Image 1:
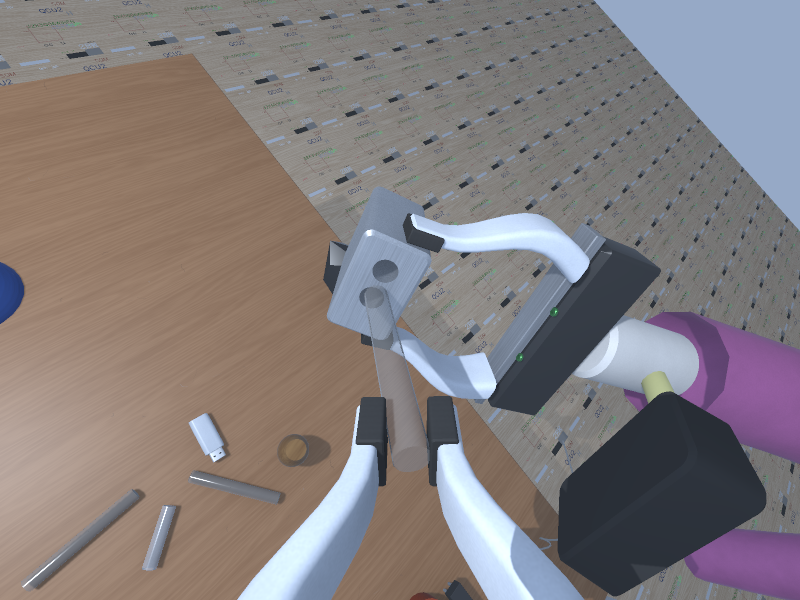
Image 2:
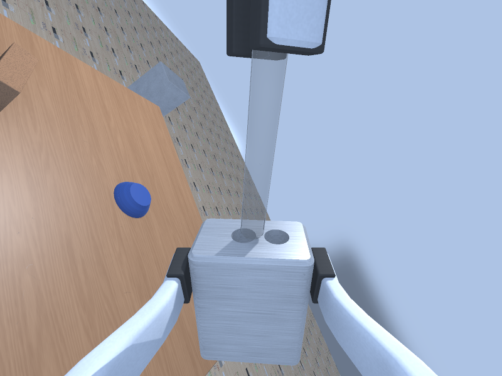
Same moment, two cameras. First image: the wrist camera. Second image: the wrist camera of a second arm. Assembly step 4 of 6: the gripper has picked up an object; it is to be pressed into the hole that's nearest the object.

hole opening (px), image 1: [371, 297]
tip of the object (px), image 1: [375, 294]
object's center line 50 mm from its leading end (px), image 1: [391, 366]
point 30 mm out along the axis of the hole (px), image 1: [366, 336]
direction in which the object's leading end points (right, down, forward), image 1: [-0.17, -0.52, 0.84]
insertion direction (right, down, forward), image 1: [0.00, -0.53, 0.85]
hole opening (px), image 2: [243, 235]
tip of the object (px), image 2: [252, 231]
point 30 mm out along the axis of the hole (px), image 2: [243, 177]
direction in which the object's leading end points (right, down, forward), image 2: [-0.07, 0.83, 0.55]
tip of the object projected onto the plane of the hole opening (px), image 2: [252, 236]
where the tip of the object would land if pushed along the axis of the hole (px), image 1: [376, 291]
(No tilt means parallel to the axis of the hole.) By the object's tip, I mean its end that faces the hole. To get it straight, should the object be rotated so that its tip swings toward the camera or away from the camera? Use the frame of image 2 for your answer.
Toward the camera
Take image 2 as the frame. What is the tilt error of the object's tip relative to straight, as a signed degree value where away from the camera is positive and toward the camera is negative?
+9°
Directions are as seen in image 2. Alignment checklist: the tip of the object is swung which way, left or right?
left
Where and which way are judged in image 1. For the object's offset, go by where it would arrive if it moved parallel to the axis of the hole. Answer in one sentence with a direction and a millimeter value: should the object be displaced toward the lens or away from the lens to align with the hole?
It should be displaced 3.7 mm away from the lens.
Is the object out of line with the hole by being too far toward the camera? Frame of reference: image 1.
Yes
